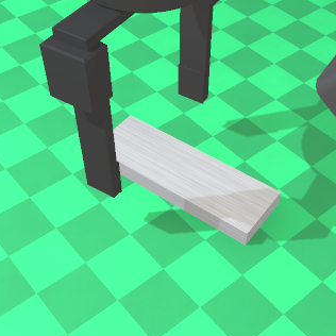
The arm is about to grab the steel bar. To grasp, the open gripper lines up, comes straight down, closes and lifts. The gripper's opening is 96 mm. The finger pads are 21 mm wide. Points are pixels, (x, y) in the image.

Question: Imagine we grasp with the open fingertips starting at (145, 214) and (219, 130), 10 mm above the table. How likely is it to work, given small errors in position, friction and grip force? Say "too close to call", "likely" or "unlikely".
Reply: too close to call
